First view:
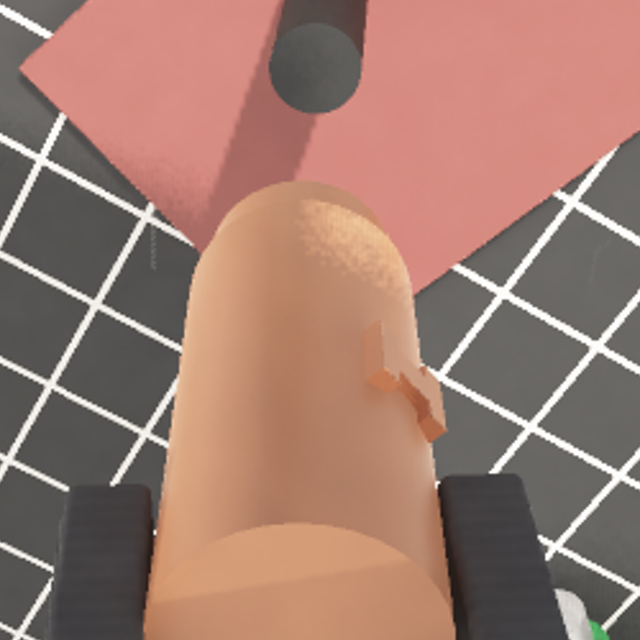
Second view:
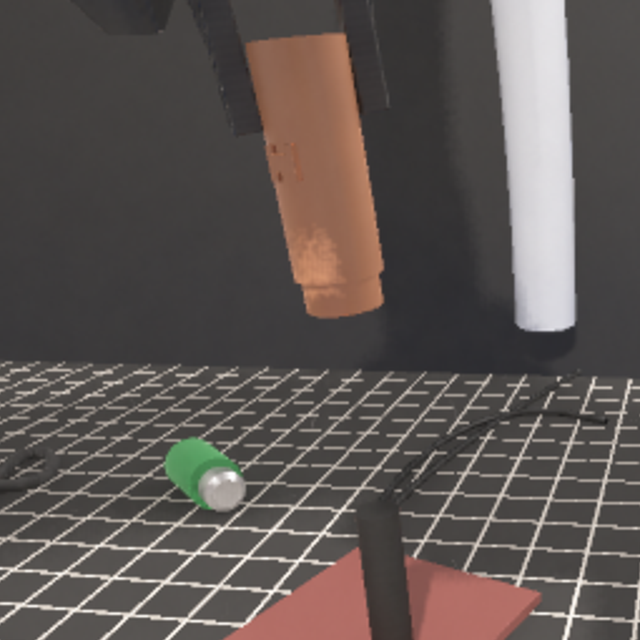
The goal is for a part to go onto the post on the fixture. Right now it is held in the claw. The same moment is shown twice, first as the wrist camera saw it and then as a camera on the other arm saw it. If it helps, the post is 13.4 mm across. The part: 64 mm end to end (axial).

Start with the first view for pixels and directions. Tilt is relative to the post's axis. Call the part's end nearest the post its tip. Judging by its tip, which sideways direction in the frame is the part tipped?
Left
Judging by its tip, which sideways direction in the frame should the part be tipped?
Right
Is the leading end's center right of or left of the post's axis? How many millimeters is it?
right, 2.0 mm
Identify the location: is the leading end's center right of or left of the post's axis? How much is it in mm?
right, 2.0 mm
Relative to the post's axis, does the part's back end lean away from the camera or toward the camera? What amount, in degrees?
toward, 1 degree
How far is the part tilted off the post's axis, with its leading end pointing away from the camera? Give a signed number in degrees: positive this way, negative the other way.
1
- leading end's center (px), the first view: (301, 266)
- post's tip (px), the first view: (315, 69)
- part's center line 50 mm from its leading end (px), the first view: (299, 536)
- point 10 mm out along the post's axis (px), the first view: (311, 94)
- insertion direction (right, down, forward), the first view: [0.09, -0.57, 0.81]
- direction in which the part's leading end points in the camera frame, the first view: [0.03, -0.57, 0.82]
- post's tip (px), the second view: (377, 509)
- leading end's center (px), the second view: (345, 306)
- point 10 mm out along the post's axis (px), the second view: (373, 479)
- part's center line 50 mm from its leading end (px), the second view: (307, 104)
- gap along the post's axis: 61.3 mm
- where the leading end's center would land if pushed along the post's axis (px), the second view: (370, 510)
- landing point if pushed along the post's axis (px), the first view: (328, 74)
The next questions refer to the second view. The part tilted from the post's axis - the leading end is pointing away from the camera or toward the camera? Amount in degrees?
away, 1 degree
